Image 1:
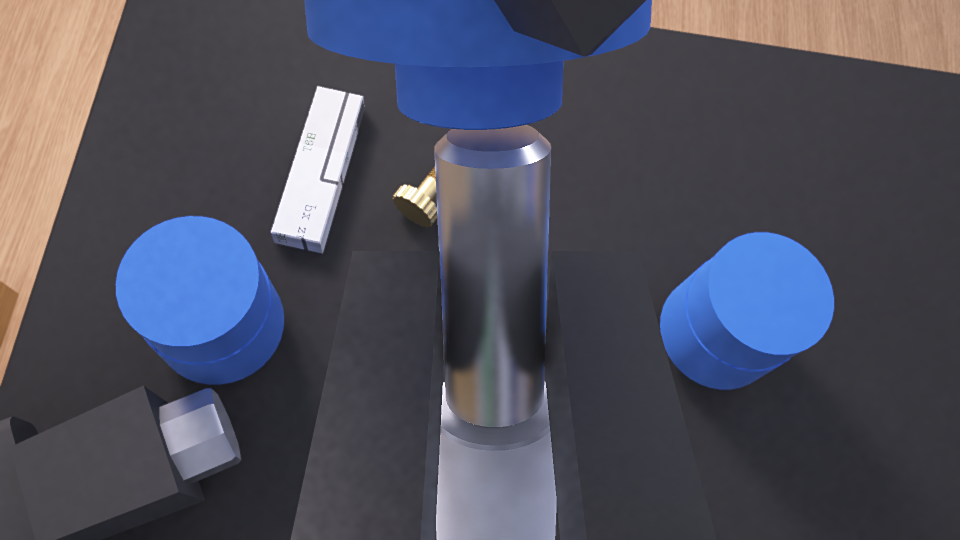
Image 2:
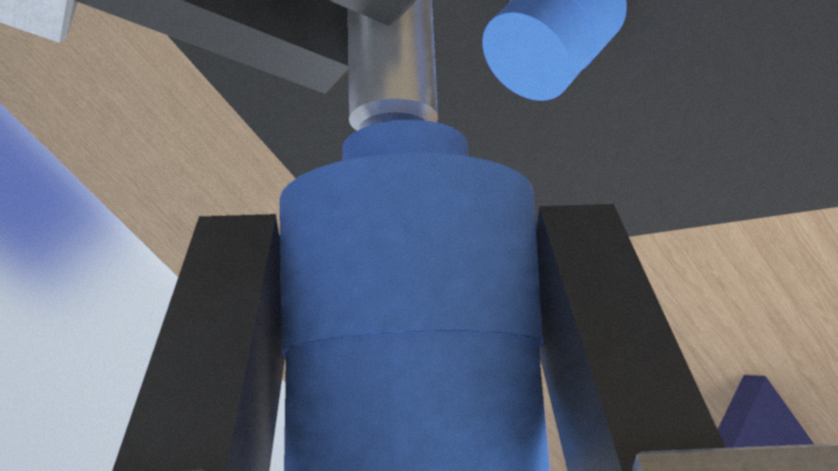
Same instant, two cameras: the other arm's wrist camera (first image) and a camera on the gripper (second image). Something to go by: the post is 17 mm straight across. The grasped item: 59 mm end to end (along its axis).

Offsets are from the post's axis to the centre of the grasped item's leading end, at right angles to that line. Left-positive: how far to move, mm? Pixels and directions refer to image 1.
-2 mm
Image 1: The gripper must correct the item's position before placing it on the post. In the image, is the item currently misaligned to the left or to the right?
To the left
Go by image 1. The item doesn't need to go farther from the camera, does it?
No, it doesn't.
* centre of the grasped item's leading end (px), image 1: (479, 103)
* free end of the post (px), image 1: (492, 134)
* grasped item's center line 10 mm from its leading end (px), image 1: (478, 32)
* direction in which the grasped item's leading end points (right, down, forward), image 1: [0.02, 0.87, 0.49]
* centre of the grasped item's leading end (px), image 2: (405, 146)
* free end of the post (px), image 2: (394, 128)
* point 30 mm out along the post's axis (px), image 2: (398, 281)
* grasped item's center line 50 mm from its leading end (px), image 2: (415, 421)
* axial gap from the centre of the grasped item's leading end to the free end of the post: 4 mm
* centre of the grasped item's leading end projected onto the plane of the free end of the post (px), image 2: (404, 125)
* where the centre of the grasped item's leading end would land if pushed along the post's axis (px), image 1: (480, 132)
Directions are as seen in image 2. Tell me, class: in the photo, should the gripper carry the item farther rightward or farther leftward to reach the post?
It should carry it farther leftward.
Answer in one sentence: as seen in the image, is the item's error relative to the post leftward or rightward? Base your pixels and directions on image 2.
Its error is rightward.
